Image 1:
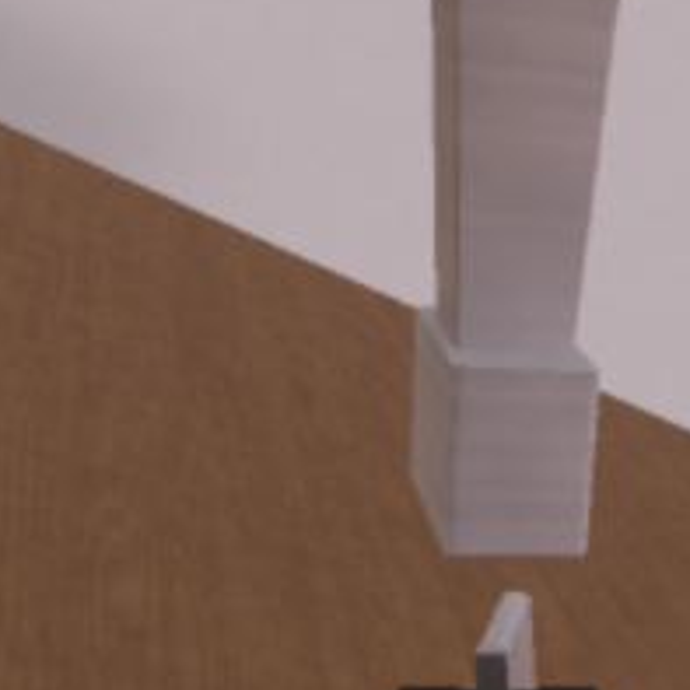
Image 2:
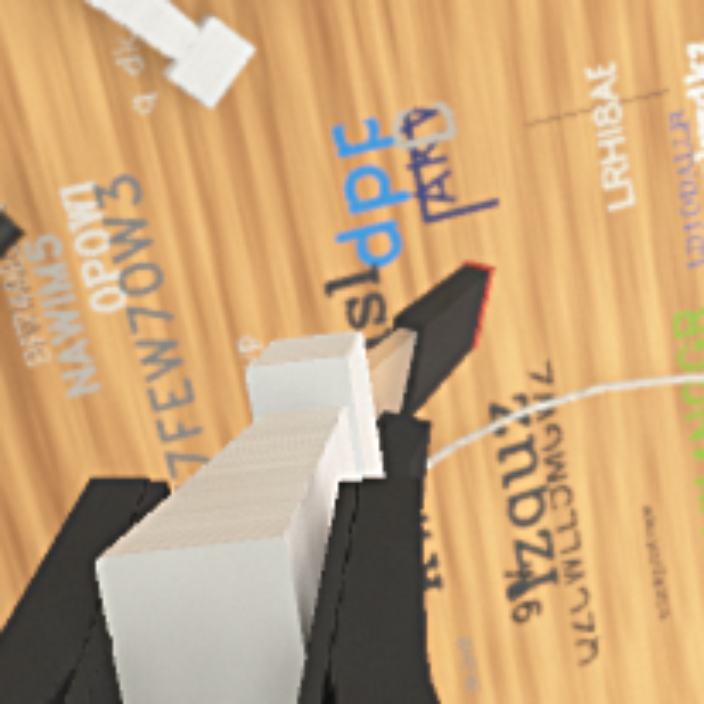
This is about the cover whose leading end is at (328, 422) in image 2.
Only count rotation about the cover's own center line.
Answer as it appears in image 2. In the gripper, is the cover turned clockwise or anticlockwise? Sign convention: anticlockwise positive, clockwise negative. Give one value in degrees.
7
